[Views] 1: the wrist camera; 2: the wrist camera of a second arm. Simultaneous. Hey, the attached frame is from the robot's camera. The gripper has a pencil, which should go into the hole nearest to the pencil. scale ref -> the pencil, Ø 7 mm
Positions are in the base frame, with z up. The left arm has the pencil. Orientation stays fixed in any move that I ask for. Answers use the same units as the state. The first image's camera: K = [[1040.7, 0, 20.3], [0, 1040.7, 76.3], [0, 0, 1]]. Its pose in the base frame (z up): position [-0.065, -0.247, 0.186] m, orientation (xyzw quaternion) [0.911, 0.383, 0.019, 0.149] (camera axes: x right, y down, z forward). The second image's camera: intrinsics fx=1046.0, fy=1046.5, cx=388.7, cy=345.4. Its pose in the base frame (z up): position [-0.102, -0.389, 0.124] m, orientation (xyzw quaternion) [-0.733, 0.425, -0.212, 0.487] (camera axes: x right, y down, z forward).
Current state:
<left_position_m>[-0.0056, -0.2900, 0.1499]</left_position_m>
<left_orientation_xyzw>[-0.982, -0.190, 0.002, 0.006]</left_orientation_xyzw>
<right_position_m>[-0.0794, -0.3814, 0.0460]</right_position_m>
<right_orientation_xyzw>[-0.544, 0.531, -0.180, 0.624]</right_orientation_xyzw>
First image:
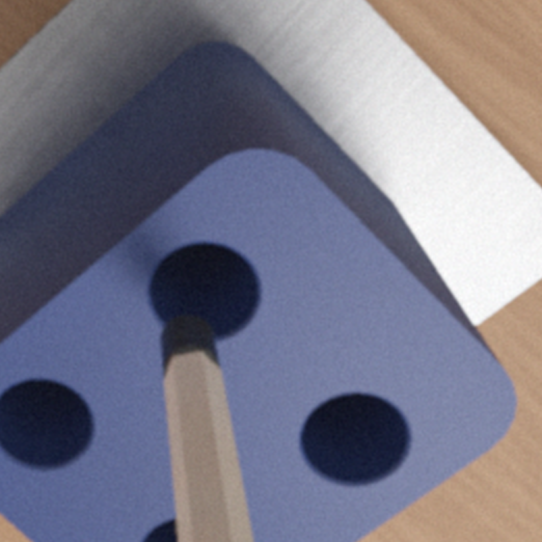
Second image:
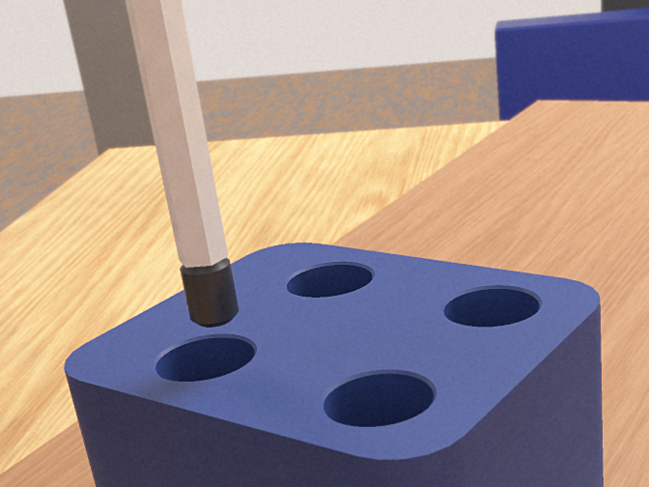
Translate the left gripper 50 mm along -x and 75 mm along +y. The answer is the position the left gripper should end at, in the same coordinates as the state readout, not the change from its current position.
[-0.0556, -0.2150, 0.1499]
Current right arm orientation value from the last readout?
[-0.544, 0.531, -0.180, 0.624]
